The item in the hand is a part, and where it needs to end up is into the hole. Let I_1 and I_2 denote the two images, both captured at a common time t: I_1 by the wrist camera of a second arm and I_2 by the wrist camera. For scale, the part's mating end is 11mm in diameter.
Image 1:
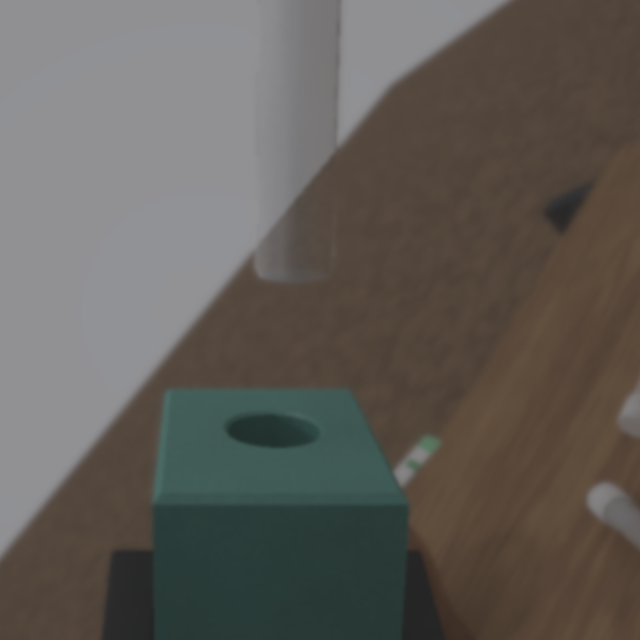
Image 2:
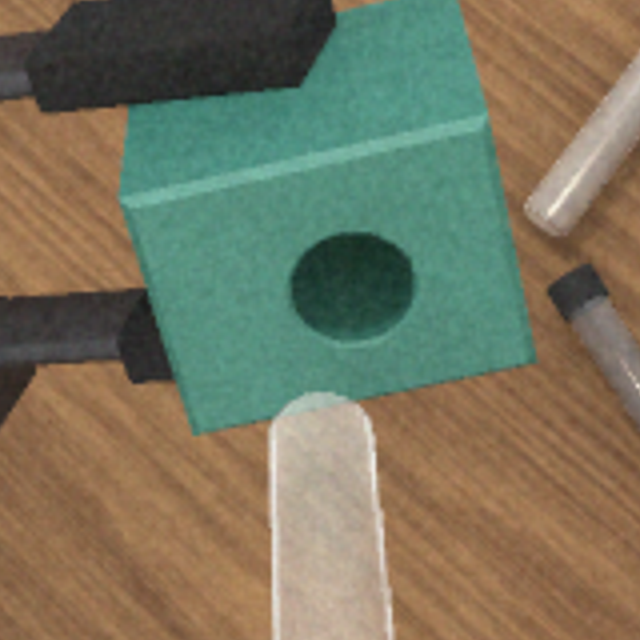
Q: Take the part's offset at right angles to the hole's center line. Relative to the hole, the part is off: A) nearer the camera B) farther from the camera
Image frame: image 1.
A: A
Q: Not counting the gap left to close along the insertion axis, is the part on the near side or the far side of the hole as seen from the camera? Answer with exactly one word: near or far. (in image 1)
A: near
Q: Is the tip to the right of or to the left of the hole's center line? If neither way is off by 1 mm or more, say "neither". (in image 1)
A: right
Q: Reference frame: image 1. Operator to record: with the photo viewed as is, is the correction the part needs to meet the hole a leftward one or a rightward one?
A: Leftward
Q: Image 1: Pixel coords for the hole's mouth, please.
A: (273, 427)
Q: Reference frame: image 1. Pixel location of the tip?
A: (294, 275)
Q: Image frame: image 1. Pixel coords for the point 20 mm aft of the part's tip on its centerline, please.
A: (296, 131)
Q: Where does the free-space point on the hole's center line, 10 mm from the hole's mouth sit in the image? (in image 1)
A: (275, 366)
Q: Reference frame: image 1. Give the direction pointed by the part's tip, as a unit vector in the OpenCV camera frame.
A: [0.01, 0.97, 0.25]
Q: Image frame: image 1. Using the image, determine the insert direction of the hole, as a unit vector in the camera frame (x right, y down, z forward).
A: [0.00, 0.97, 0.25]
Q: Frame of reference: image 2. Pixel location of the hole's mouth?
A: (353, 290)
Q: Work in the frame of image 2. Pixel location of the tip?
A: (320, 432)
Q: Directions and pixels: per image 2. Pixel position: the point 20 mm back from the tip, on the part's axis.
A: (327, 542)
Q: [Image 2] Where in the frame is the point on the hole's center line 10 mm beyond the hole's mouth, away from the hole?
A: (357, 334)
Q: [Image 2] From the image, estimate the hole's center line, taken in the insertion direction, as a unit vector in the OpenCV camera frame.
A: [0.00, -0.53, 0.85]
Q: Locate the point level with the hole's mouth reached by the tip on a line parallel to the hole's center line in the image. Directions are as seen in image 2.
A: (313, 314)
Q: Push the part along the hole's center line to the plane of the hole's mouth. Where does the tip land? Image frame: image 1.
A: (289, 441)
